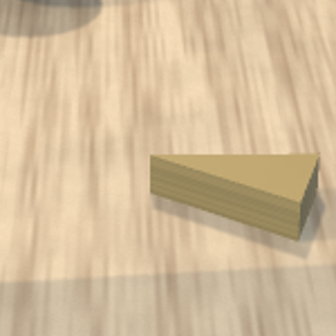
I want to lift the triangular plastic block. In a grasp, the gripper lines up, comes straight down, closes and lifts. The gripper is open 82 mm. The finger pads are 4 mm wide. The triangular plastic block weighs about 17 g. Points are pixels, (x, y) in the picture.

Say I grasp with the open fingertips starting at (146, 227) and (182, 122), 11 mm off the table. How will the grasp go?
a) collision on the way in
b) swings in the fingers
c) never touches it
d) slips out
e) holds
e
